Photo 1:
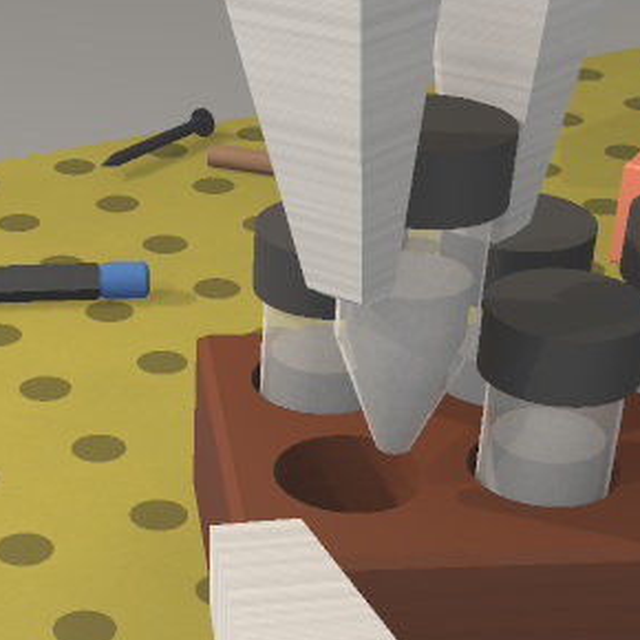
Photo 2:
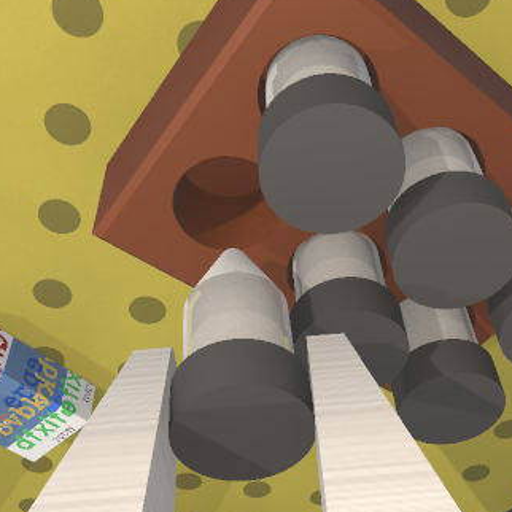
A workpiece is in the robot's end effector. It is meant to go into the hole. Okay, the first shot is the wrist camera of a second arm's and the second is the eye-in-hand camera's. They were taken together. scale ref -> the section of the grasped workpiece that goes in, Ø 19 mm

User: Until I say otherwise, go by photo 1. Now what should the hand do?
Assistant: Swing the workpiece's back end 2 deg toward the viewer, pivoting on its leading end. Move the workpiece 5.8 mm to the left and 4.3 mm away from the viewer. Then push it straight in.
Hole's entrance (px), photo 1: (349, 472)
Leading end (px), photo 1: (393, 446)
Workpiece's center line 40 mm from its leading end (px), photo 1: (422, 170)
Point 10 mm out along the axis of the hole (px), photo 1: (354, 412)
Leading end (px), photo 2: (233, 258)
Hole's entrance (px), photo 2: (228, 205)
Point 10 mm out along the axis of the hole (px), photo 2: (228, 235)
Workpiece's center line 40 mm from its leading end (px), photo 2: (241, 406)
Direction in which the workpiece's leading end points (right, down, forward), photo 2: [-0.11, -0.69, 0.71]
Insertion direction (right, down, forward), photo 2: [-0.07, -0.71, 0.70]
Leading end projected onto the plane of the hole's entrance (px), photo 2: (232, 235)
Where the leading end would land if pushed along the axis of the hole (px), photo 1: (388, 491)
